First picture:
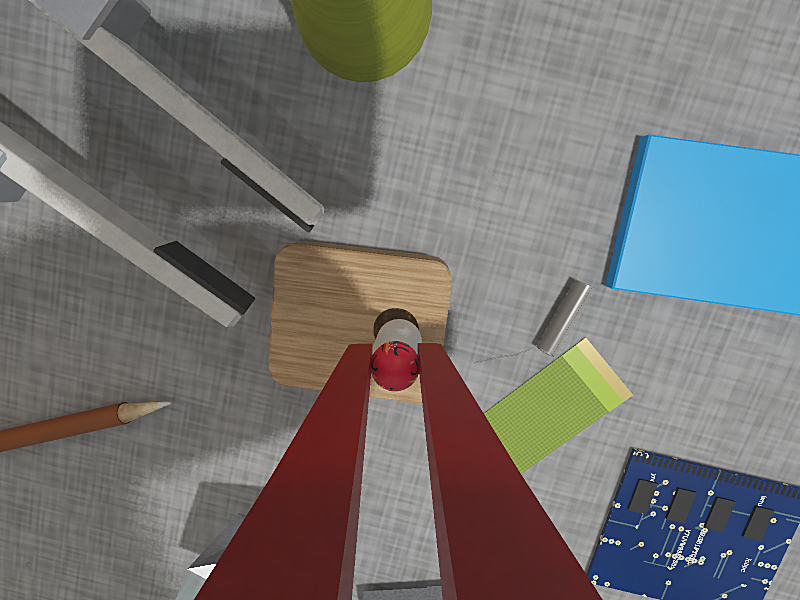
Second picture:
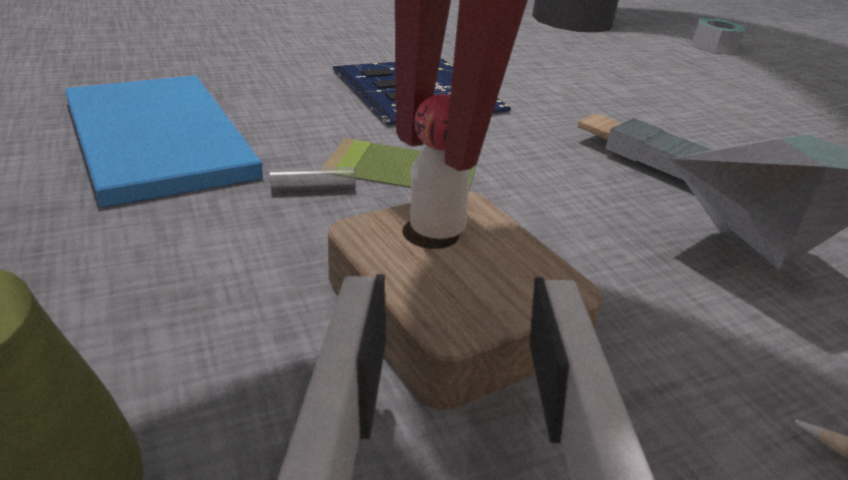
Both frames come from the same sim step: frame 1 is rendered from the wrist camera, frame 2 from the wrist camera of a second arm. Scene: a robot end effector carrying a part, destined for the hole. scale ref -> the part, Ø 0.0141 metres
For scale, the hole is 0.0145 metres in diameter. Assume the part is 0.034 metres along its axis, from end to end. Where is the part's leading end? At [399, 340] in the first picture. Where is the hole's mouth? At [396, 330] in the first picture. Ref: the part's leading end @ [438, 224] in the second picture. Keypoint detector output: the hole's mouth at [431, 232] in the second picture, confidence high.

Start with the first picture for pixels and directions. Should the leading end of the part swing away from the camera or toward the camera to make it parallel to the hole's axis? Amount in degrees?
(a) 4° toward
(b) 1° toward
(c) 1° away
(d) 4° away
a
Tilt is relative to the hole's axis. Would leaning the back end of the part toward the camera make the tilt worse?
Yes
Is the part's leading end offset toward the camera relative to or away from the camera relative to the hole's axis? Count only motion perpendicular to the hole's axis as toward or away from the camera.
Away
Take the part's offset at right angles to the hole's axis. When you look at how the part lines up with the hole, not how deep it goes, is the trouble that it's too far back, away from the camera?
Yes
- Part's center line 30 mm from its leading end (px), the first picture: [394, 368]
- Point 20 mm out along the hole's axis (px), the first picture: [391, 349]
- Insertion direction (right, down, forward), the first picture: [0.06, -0.20, 0.98]
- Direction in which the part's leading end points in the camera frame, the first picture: [0.04, -0.14, 0.99]
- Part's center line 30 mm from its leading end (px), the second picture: [442, 113]
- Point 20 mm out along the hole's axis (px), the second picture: [438, 161]
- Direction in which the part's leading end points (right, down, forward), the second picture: [-0.02, 0.82, 0.57]
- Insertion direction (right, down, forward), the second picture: [-0.09, 0.83, 0.55]
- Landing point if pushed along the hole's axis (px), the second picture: [438, 227]
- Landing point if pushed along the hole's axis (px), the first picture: [399, 339]
